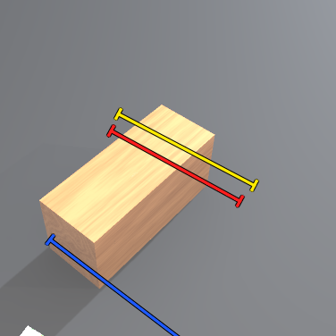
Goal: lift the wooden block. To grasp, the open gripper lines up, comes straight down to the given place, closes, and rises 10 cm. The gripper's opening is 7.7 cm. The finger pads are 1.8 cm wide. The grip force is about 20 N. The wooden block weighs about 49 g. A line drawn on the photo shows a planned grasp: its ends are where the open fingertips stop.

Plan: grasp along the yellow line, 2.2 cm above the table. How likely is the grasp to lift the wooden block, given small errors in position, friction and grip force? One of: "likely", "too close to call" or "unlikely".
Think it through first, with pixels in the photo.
Open fingertips: [118, 114] and [254, 185]
Way in: clear.
The fingers overlap it by 1.3 cm from their tips.
Width at the pads: 3.1 cm
Once gripped, the pads press on it head-on.
Weight: about 49 g
Center of mass: [132, 191], 3.4 cm horizontally from the middle of where it's gripped
The pads can hold that.
Answer: likely
